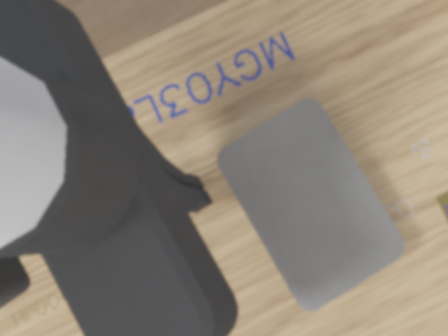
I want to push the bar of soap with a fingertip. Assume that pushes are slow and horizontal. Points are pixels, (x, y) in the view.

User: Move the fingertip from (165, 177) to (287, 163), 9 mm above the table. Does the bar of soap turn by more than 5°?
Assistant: Yes.
